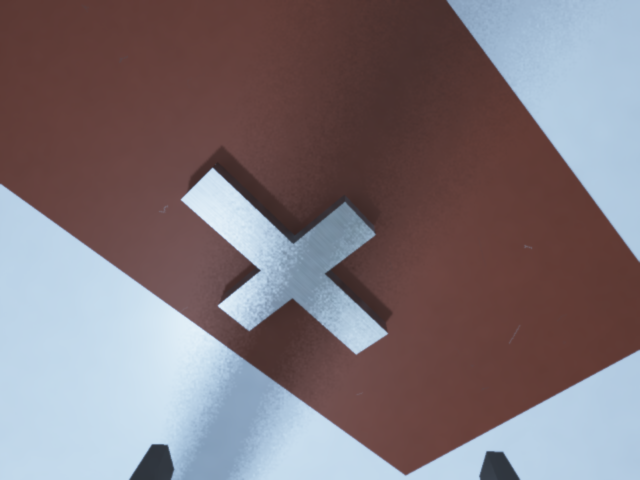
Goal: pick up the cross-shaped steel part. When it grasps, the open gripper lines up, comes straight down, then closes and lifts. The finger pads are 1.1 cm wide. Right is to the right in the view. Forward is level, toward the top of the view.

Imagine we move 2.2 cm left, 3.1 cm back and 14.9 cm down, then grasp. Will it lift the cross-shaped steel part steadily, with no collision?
Yes.
